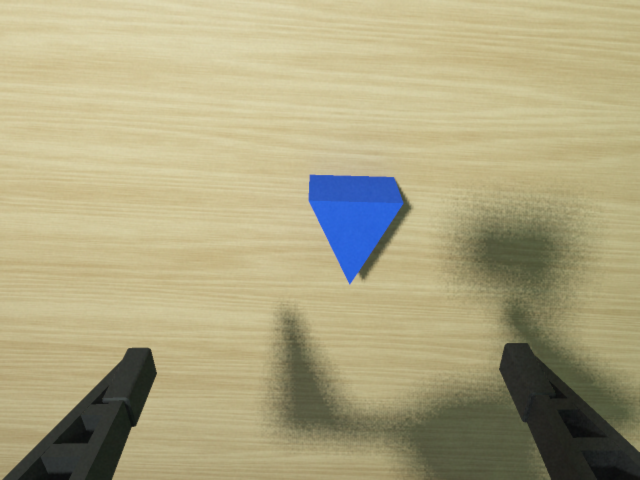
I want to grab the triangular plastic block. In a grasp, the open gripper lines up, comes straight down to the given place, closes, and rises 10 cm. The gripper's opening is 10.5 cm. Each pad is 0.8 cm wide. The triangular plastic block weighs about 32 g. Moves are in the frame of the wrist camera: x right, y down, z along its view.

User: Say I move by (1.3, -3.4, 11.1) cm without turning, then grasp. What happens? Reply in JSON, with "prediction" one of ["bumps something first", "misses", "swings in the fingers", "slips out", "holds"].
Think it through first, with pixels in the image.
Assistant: Open fingertips: (251, 244) and (447, 242)
Their height above the table: 1.7 cm
Way in: clear.
The fingers overlap it by 1.5 cm from their tips.
Width at the pads: 1.9 cm
Once gripped, the pads press on it about 25° from head-on.
Weight: about 32 g
Center of mass: (351, 216), 1.5 cm horizontally from the middle of where it's gripped
The pads can hold that.
Answer: {"prediction": "holds"}
